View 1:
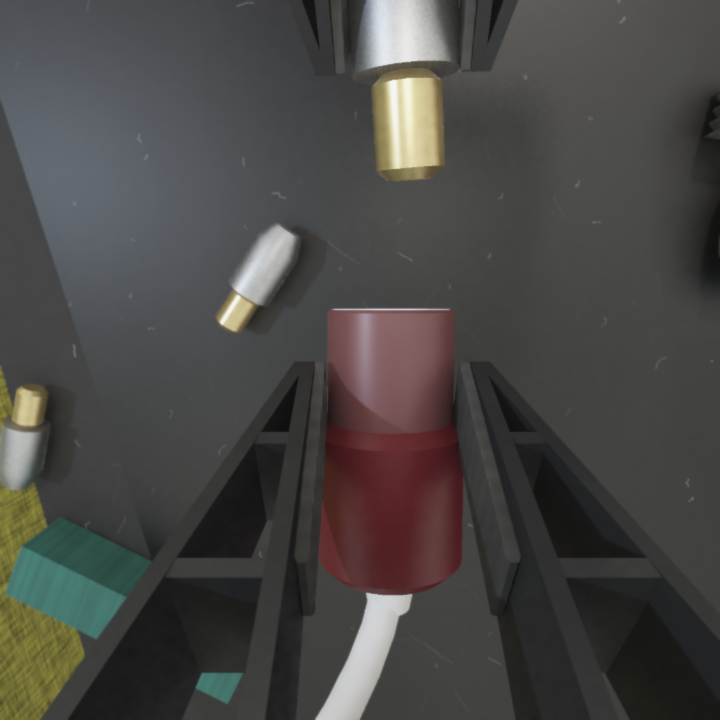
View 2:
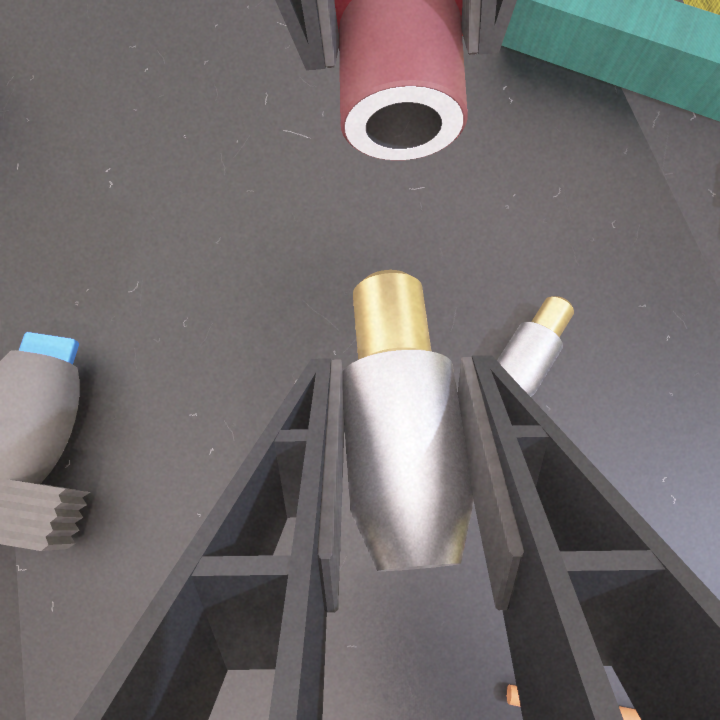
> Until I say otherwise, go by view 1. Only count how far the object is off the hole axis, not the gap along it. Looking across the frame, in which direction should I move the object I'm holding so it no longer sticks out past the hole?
To the left.
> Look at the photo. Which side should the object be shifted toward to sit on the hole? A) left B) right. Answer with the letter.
A
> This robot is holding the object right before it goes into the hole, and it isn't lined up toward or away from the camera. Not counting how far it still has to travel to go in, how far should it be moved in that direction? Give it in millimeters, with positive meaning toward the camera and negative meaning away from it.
+8.7 mm
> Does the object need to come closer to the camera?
Yes.
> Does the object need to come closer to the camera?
Yes.
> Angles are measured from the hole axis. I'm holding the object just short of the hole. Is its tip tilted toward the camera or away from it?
Away from the camera.
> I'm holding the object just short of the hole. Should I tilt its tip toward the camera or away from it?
Toward the camera.
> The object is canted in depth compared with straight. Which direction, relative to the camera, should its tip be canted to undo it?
Toward the camera
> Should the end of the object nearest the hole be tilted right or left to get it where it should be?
left
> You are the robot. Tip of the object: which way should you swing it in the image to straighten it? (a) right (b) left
b
